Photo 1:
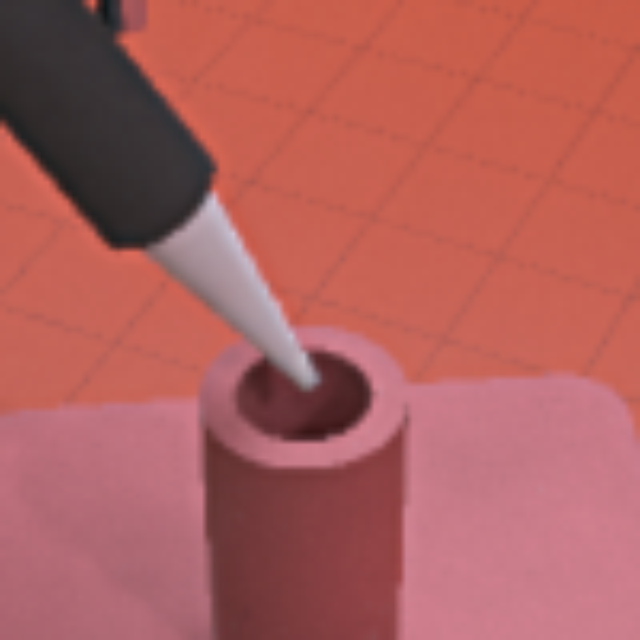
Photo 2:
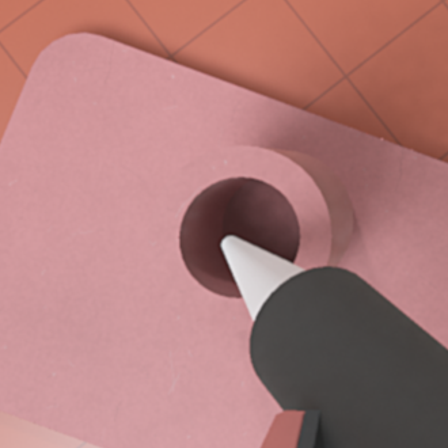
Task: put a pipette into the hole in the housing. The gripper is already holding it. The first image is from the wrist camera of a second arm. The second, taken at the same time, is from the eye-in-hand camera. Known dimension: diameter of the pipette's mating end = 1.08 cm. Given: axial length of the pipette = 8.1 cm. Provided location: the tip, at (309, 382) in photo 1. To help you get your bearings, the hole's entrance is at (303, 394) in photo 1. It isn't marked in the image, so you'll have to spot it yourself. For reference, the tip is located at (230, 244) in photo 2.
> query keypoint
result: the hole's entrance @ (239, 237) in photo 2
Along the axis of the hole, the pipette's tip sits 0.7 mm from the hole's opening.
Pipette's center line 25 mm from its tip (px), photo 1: (187, 235)
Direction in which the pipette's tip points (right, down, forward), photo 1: [0.55, 0.61, 0.58]
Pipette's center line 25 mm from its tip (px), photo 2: (298, 314)
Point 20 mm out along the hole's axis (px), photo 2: (208, 248)
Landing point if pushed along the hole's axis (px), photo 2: (231, 243)
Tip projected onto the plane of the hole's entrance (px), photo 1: (309, 386)
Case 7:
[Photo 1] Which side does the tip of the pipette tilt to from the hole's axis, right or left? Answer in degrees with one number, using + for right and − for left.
32
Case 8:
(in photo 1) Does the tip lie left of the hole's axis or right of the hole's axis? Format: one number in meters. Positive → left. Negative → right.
-0.0007
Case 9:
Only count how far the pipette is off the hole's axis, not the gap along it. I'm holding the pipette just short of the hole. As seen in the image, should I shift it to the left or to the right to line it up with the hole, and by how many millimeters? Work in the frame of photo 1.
To the left, 0.7 mm
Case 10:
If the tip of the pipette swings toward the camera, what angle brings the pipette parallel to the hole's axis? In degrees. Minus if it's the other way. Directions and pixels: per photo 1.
-2
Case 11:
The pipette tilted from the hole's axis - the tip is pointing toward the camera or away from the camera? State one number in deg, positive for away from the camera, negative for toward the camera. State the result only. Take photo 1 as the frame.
-2
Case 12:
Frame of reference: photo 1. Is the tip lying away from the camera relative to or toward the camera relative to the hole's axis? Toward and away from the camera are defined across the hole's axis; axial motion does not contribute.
Away
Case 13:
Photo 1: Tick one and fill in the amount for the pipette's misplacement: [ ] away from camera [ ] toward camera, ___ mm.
Away from camera, 1.2 mm
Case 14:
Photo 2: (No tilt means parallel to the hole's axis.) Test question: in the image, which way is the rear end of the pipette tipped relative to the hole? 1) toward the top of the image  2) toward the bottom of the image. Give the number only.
2
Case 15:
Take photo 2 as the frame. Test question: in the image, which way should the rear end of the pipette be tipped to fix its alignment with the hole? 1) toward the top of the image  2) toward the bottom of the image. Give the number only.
1
